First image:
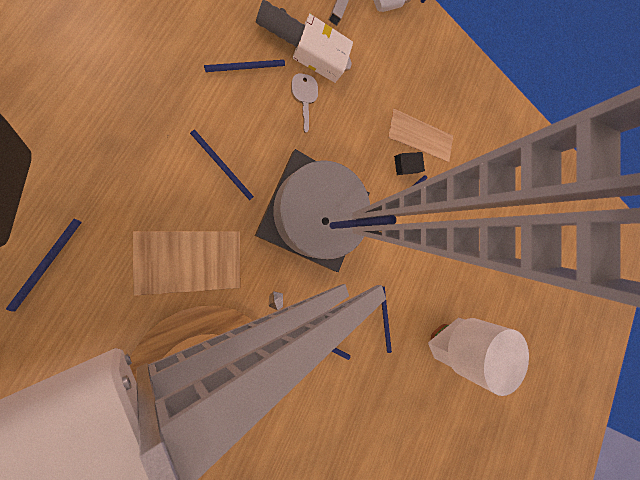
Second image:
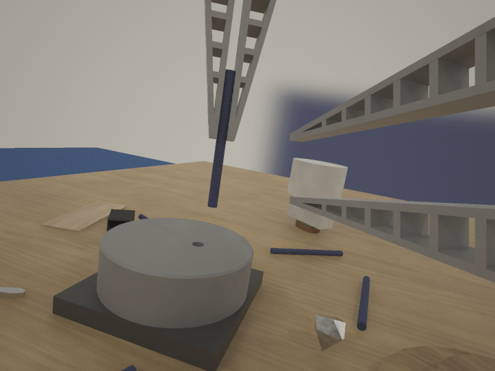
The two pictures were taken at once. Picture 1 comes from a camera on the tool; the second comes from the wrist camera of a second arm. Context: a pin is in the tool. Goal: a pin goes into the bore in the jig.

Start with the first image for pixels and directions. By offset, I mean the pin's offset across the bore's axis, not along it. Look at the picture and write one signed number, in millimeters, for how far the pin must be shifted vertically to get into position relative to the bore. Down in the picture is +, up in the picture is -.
-3.9 mm
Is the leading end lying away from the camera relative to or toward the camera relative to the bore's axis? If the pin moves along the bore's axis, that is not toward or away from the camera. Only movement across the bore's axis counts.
Toward
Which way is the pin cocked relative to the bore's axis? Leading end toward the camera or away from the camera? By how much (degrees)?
Toward, 1°
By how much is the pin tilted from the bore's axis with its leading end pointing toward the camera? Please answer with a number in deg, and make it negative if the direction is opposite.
1
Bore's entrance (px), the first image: (325, 221)
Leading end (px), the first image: (332, 225)
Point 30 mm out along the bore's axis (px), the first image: (342, 218)
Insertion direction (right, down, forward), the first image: [-0.37, 0.00, 0.93]
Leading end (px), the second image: (212, 206)
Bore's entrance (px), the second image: (198, 244)
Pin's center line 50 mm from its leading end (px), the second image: (225, 107)
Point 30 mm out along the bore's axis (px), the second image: (205, 190)
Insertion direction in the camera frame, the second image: [-0.15, 0.97, 0.18]
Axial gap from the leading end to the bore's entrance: 22.9 mm
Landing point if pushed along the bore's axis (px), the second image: (206, 248)
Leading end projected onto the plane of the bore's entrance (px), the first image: (320, 226)
